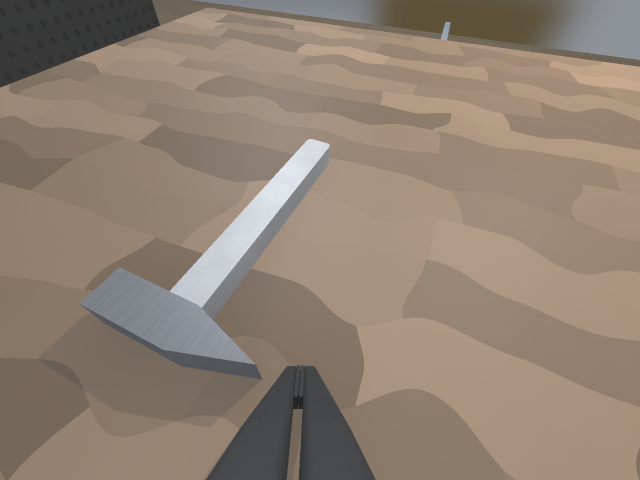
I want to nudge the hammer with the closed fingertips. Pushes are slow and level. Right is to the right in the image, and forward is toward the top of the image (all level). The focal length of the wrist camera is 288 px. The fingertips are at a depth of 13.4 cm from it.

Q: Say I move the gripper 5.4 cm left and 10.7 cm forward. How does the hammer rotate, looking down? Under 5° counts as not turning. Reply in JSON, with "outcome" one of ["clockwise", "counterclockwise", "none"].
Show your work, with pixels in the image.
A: The push goes from (300, 370) to (230, 207).
In the image, it goes mostly up.
The center of mass is at (181, 307). Projected to the push's height, it's at (185, 313).
The push's line passes right of the center of mass.
Pushing up, right of the center of mass, turns it counterclockwise.
Answer: {"outcome": "counterclockwise"}
